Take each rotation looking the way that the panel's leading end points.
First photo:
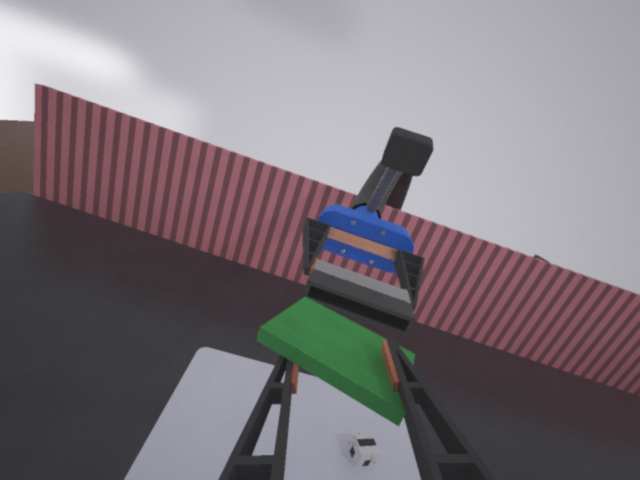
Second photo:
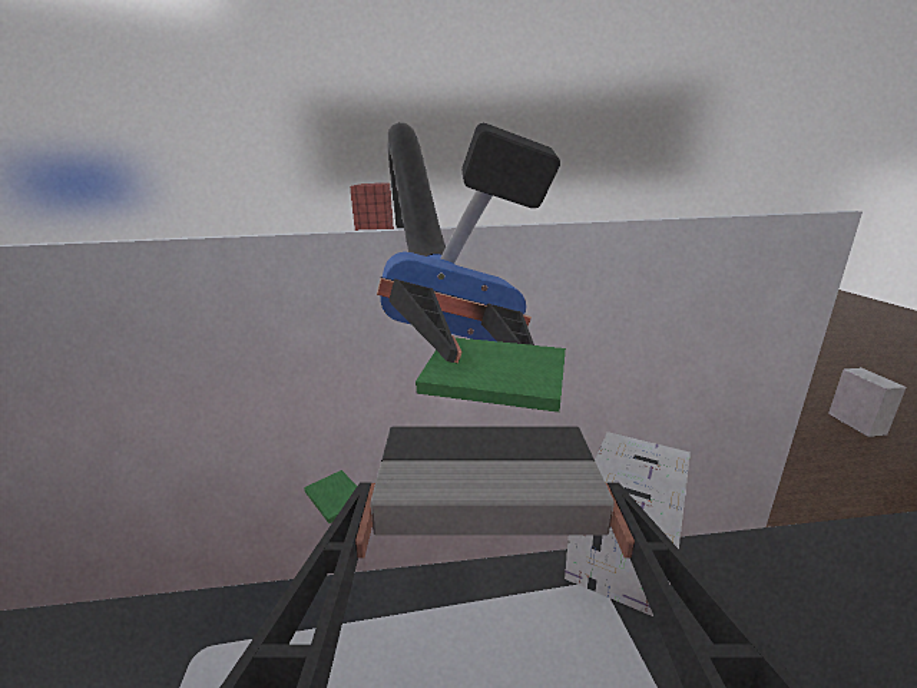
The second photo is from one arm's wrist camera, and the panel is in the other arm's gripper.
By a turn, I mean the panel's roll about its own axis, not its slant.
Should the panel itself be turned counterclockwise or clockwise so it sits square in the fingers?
counterclockwise

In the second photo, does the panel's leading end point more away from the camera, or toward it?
toward
